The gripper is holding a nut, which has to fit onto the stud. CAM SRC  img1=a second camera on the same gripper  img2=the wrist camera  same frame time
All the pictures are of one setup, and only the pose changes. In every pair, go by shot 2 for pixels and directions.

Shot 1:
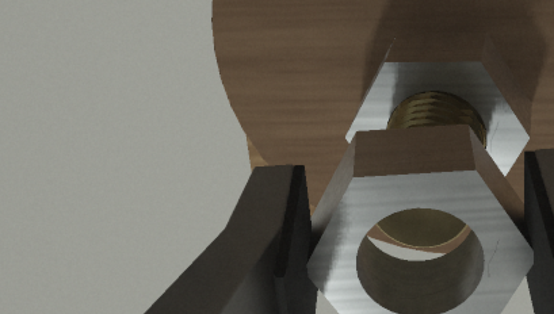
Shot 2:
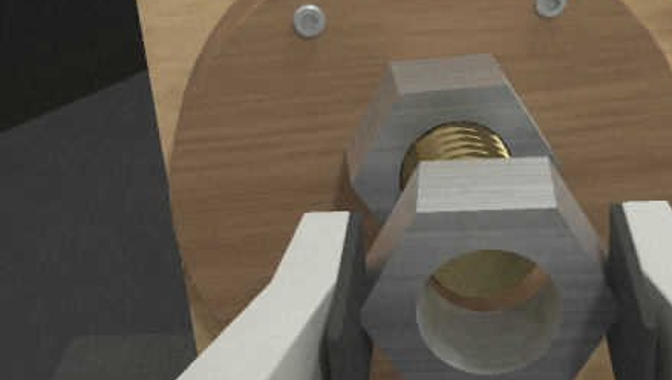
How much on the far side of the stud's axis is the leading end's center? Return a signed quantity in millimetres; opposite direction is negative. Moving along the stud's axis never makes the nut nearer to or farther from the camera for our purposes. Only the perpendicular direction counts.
0.0

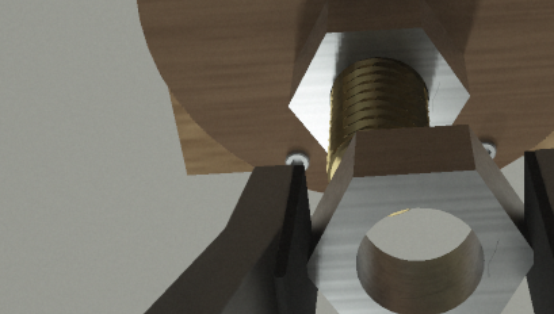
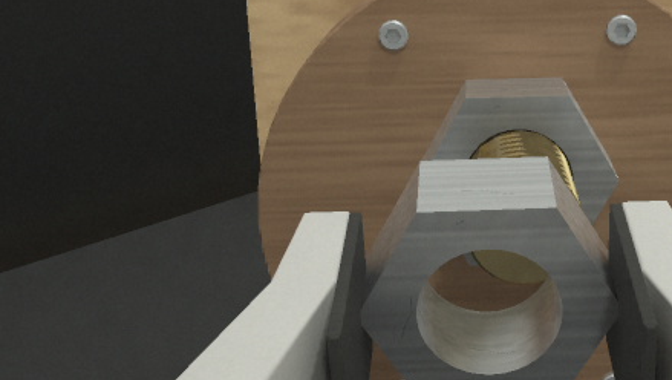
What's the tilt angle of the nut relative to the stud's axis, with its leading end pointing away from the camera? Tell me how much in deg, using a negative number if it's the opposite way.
-8

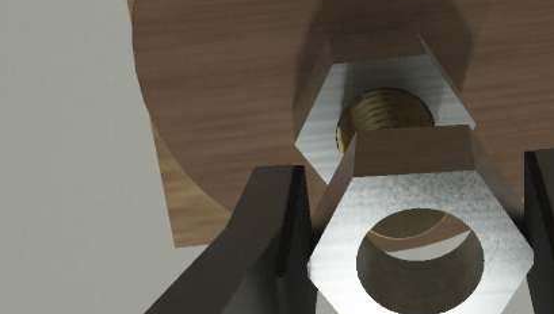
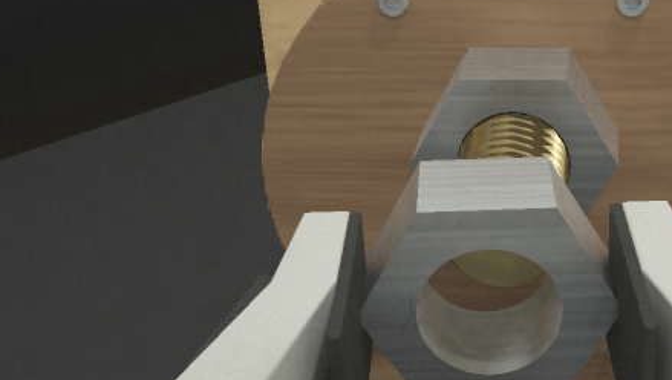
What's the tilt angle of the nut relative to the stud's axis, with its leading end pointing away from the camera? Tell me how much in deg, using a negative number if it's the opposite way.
2

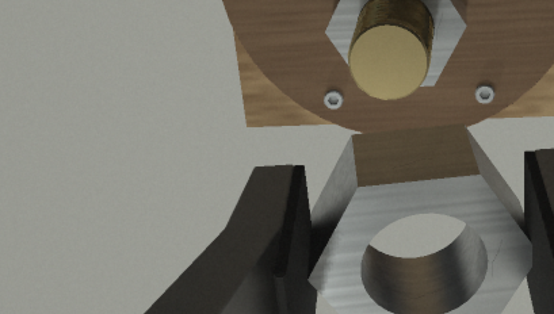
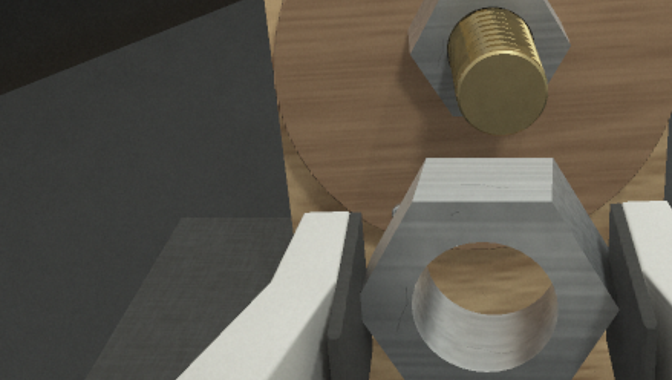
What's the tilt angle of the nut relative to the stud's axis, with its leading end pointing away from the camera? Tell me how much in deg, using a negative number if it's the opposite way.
7
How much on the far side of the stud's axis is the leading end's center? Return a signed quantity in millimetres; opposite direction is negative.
-4.8
